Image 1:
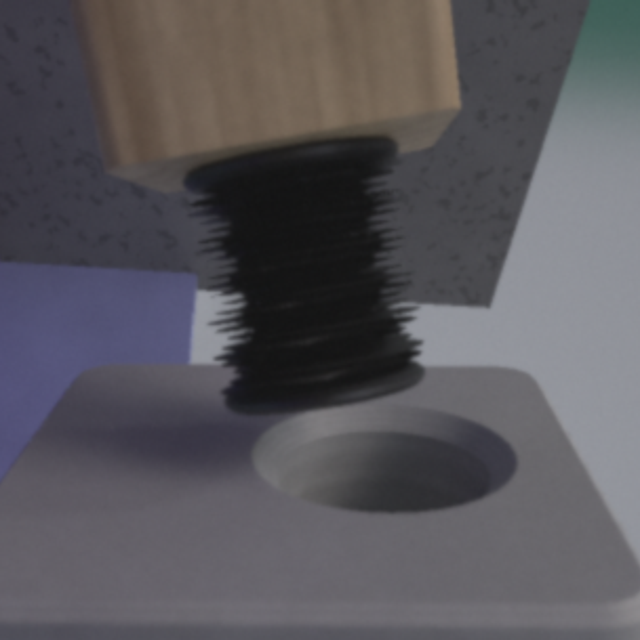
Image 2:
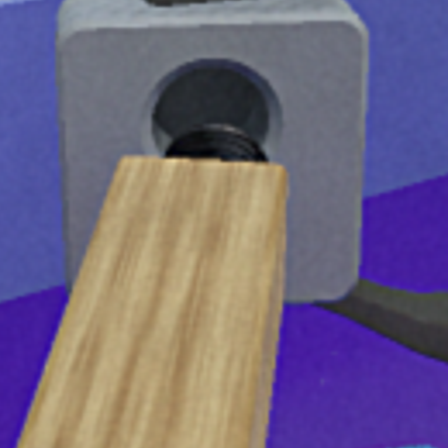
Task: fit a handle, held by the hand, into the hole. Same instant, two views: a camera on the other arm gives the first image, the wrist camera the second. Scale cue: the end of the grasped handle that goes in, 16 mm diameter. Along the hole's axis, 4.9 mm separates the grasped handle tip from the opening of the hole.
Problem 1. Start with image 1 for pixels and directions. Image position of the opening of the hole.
(383, 452)
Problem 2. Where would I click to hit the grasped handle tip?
(325, 393)
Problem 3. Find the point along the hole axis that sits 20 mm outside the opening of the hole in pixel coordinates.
(395, 180)
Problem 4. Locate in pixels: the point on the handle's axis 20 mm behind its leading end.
(281, 106)
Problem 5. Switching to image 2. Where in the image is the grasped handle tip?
(216, 169)
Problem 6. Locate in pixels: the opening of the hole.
(211, 127)
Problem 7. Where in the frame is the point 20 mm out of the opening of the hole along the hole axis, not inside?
(226, 176)
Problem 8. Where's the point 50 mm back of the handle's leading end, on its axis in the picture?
(164, 395)
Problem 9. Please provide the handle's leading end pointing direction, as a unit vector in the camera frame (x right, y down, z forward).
[0.19, -0.50, 0.85]
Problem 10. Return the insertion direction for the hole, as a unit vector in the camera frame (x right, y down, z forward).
[-0.02, -0.35, 0.94]
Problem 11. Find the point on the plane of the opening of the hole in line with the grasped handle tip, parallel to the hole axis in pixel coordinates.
(212, 157)
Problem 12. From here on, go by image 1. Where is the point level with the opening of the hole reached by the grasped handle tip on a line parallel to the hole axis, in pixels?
(325, 452)
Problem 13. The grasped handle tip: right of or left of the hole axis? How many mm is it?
Left, 4.6 mm
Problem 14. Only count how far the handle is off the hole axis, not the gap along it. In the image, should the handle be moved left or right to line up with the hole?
Right
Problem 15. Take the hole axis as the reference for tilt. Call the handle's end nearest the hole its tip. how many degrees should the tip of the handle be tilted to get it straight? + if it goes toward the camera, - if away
-12°
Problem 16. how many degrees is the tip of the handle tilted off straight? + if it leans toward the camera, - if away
+12°
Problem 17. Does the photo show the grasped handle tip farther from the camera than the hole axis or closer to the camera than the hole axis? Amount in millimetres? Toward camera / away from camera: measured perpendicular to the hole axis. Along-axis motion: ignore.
Closer, 0.3 mm
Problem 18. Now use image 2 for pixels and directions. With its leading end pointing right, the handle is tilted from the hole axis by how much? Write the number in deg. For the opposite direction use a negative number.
14
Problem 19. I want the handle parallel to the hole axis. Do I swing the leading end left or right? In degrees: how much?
Left, 14°
